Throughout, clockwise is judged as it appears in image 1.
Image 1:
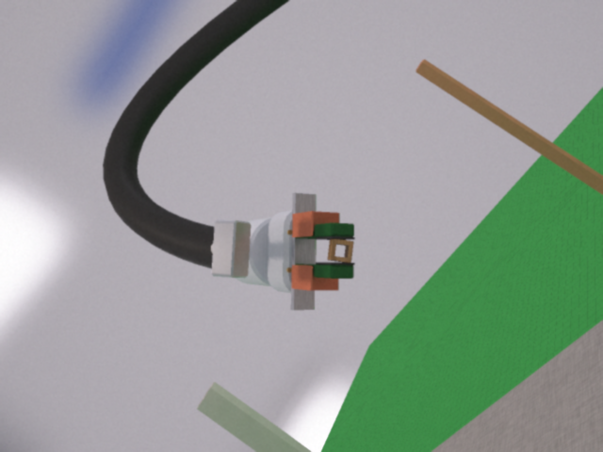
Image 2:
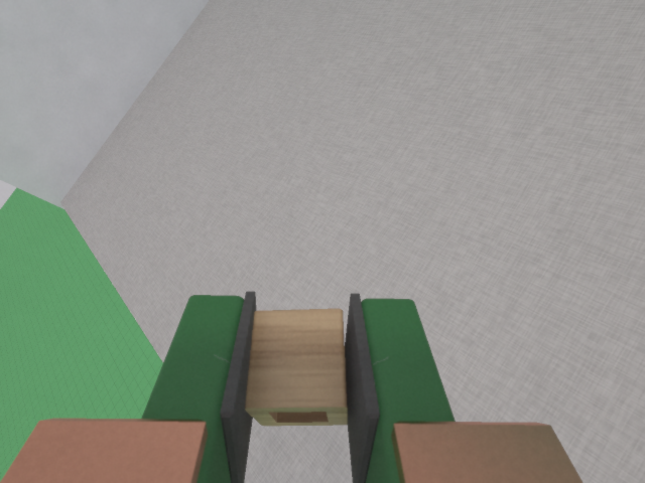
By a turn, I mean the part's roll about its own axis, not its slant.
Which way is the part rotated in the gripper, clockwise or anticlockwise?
Clockwise
